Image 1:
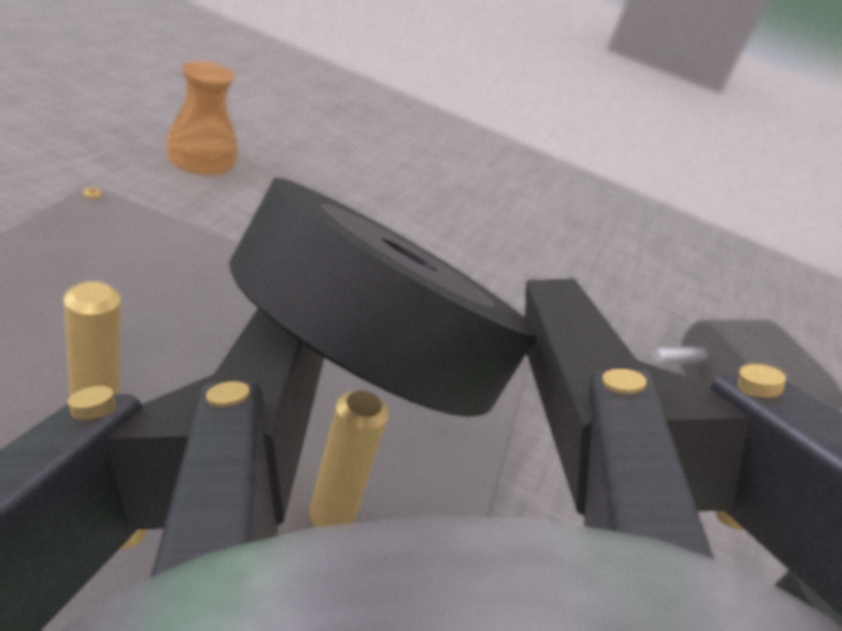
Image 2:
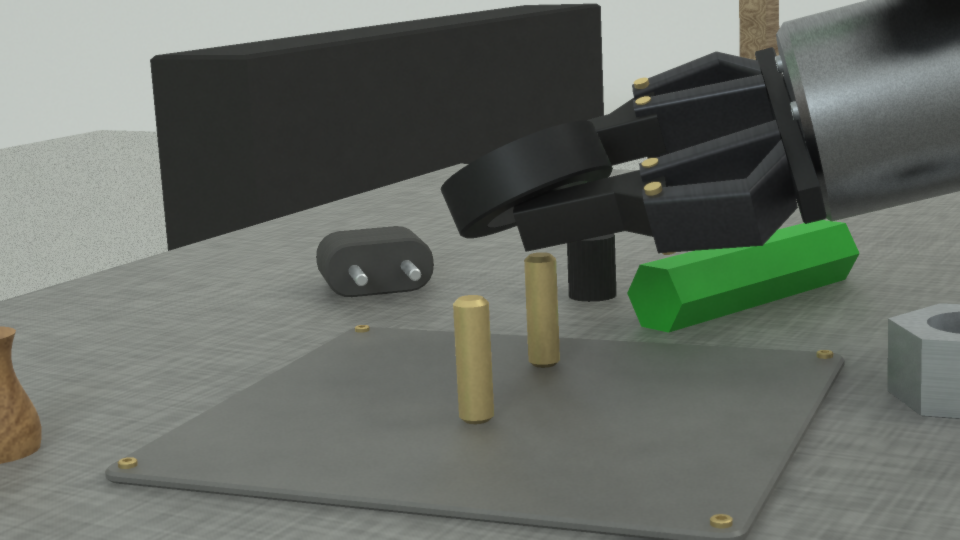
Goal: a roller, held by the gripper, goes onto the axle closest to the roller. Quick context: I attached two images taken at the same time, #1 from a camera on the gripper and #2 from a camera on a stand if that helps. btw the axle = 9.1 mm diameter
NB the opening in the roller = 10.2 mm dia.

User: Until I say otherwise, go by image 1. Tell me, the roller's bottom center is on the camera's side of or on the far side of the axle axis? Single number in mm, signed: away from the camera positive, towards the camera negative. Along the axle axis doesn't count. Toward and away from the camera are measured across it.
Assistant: 0
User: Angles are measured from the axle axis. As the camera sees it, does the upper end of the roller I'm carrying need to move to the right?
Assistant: No
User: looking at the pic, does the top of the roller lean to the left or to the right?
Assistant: right
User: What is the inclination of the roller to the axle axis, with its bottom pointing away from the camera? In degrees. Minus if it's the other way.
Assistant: -25
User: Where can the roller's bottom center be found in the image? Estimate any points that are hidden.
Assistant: [363, 333]
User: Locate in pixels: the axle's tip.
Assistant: [364, 403]
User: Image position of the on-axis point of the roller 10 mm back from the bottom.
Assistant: [394, 279]
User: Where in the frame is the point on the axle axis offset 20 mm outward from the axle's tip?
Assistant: [390, 313]
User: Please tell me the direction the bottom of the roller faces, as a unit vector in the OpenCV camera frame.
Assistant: [-0.50, 0.85, 0.17]
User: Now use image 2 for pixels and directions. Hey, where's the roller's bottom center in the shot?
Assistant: [537, 204]
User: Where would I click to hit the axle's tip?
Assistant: [539, 254]
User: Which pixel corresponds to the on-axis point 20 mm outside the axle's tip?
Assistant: [537, 185]
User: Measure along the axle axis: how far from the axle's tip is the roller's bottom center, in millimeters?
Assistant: 15 mm
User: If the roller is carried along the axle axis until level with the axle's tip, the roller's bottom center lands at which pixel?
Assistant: [539, 257]
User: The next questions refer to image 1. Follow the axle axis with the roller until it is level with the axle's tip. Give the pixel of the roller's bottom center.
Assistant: [345, 400]
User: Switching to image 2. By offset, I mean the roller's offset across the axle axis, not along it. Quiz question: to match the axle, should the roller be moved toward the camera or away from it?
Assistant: Away from it
